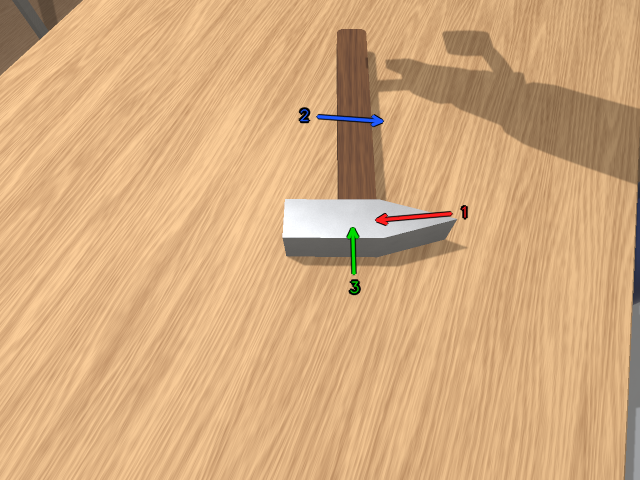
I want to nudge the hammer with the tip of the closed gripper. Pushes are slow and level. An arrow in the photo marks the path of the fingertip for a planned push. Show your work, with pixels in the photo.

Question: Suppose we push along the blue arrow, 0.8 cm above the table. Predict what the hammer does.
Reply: Center of mass: (351, 215)
Path: (318, 116) to (381, 121)
Looking along the push, its line passes 10.1 cm left of the center of mass.
Pushing on the left turns it clockwise.
Answer: It slides, and turns clockwise by about 25° (seen from above).
